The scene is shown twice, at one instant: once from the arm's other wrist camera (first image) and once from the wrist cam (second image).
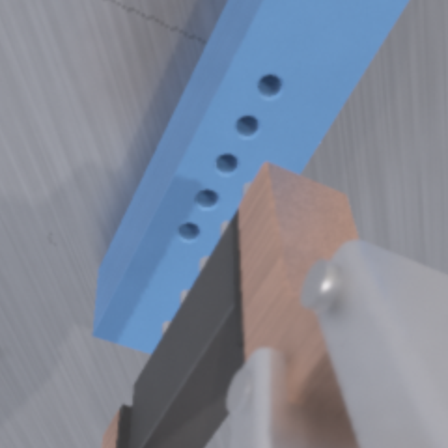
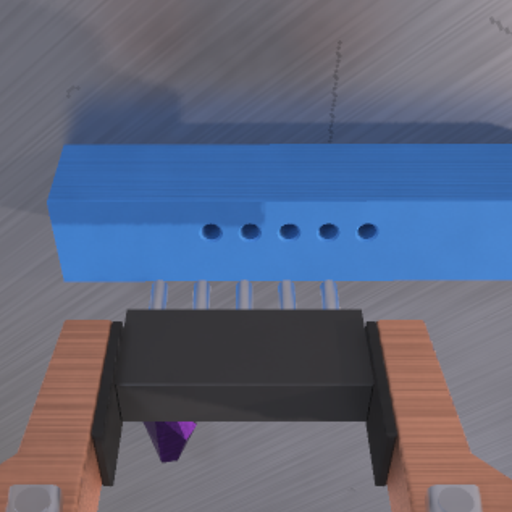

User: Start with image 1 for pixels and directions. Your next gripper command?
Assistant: Shift the held connector 4.4 mm right and 8.2 mm towards the camera. Then push it straight in.
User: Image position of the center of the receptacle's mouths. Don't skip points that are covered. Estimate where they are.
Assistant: (226, 165)
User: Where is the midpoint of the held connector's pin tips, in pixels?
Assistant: (208, 263)
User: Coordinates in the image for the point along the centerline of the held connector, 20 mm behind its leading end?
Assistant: (208, 345)
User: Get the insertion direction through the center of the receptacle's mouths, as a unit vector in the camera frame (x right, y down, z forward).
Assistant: [-0.03, -0.71, 0.70]
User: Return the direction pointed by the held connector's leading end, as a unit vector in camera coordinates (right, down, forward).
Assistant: [0.00, -0.71, 0.71]
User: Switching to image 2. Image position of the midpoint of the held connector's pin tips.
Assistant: (244, 286)
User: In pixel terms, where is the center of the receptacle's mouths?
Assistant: (289, 232)
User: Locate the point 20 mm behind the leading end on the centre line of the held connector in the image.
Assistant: (244, 359)
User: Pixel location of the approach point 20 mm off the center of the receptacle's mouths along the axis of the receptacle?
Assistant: (293, 297)
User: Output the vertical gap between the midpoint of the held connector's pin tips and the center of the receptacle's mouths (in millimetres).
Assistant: 16.7
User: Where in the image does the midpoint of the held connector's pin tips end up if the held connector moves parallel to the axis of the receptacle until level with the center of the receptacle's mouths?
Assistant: (243, 233)
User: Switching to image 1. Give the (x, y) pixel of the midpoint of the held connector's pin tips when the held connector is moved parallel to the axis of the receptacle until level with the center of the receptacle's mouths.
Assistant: (205, 205)
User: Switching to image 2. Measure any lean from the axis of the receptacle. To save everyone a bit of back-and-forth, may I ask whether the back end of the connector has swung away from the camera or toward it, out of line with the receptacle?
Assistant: Toward
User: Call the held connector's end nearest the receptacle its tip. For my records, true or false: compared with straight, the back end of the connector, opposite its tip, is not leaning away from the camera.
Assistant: True
